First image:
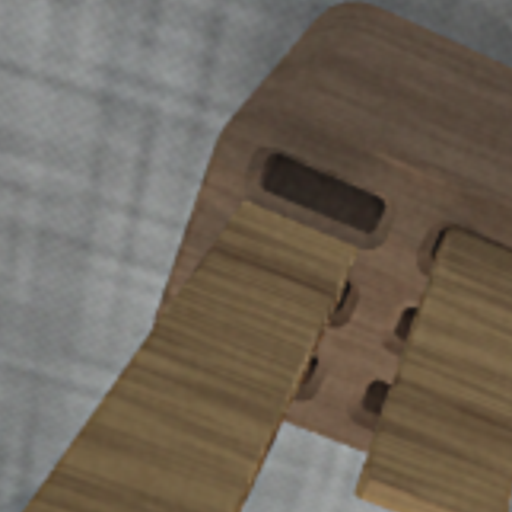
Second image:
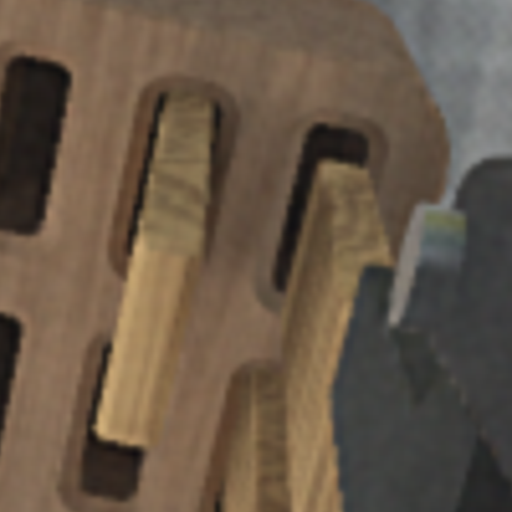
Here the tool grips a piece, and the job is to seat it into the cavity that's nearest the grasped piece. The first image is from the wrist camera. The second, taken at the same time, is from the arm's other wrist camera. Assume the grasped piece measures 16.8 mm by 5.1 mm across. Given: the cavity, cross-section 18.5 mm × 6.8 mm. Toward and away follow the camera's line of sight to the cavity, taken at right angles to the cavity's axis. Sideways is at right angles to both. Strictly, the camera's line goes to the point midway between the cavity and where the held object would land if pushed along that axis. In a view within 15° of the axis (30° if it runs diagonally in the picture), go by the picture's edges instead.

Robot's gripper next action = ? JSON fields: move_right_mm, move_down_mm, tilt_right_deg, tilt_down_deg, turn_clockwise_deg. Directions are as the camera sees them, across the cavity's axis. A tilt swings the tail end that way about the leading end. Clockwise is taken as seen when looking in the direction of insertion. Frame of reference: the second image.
{"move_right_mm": 0.1, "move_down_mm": 0.1, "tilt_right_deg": 0, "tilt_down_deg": 0, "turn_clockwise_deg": 0}
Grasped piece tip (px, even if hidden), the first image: (297,235)
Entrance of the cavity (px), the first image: (319,199)
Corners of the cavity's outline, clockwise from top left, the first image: (266,155), (386,206), (370,242), (252,192)
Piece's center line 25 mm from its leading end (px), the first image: (238,337)
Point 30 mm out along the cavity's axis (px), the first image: (254,310)
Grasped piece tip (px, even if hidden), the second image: (323,245)
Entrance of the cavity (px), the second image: (320,217)
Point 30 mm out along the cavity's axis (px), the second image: (333,305)
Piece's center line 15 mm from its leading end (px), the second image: (330,290)
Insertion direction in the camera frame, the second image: [-0.01, -0.35, 0.94]
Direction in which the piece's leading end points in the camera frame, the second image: [-0.01, -0.35, 0.94]
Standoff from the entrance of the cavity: 11 mm
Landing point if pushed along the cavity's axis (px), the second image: (319,217)
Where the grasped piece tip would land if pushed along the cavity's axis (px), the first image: (318,200)
